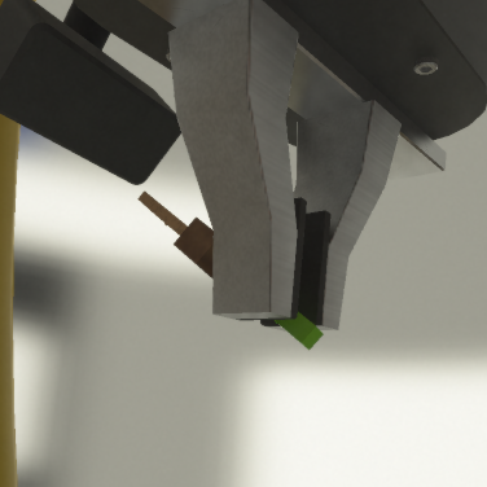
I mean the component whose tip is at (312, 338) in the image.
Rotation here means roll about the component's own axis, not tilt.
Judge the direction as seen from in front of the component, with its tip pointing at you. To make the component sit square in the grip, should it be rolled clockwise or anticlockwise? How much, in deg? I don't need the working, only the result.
16.3° anticlockwise
